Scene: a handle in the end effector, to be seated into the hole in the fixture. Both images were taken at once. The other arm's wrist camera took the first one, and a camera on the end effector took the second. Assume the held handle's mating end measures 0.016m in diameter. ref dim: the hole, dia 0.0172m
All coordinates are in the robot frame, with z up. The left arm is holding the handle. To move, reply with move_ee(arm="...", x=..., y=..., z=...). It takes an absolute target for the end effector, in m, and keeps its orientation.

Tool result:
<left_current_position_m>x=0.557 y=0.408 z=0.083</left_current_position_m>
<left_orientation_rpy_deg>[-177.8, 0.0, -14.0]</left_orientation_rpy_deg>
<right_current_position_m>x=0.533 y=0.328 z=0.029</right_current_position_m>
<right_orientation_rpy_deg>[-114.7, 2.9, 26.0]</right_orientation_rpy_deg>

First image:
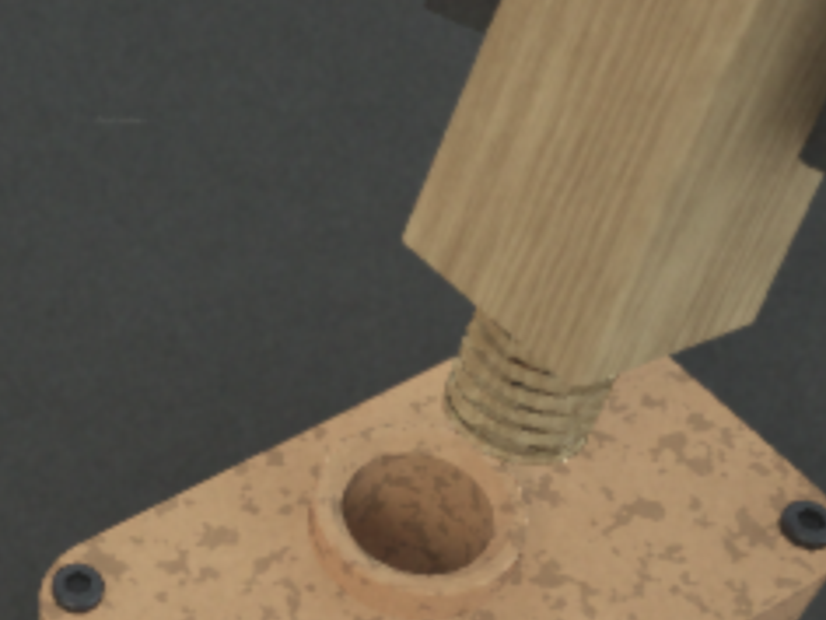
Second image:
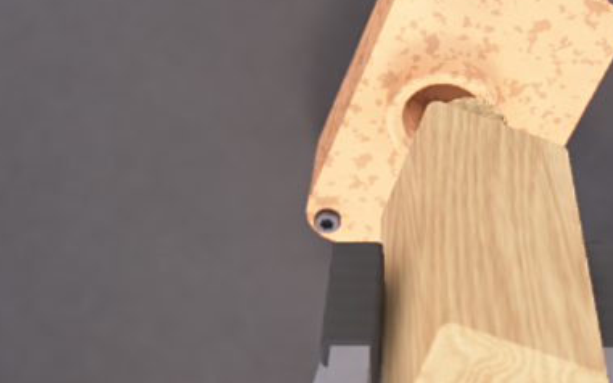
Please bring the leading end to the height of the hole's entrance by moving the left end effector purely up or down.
move_ee(arm="left", x=0.557, y=0.408, z=0.071)
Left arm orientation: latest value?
[-177.8, 0.0, -14.0]
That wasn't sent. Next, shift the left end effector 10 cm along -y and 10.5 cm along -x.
move_ee(arm="left", x=0.452, y=0.308, z=0.083)
